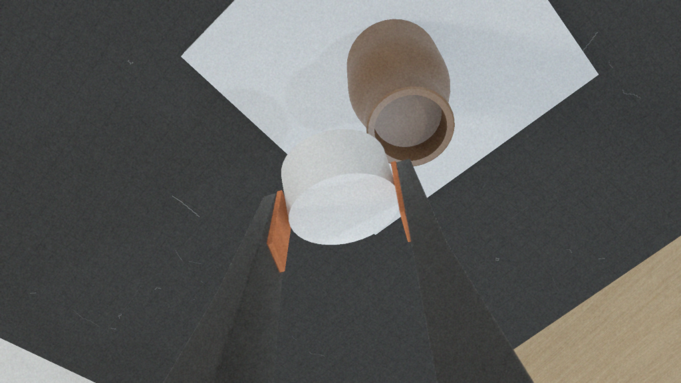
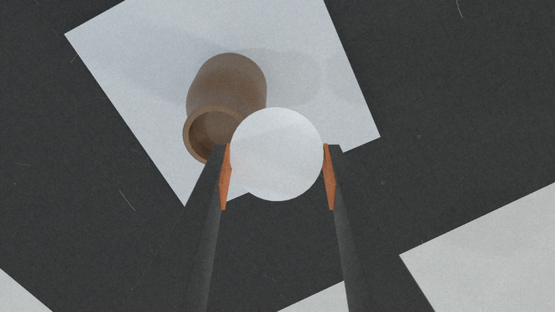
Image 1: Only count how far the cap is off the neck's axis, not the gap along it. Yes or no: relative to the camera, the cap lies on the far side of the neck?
Yes

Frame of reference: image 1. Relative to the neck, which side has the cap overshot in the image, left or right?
Left

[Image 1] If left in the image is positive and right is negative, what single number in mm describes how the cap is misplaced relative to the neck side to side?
+30 mm

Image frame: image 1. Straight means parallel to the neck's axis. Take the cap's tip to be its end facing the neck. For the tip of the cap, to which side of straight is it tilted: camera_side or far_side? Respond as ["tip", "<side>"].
["tip", "camera_side"]

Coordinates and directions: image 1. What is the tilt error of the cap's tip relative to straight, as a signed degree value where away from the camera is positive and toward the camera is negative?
-20°

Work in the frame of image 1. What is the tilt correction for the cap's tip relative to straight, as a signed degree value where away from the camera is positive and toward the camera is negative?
+20°

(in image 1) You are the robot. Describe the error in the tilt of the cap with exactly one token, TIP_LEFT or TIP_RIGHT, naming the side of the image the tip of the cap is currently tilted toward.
TIP_LEFT

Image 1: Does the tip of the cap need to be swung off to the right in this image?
Yes.
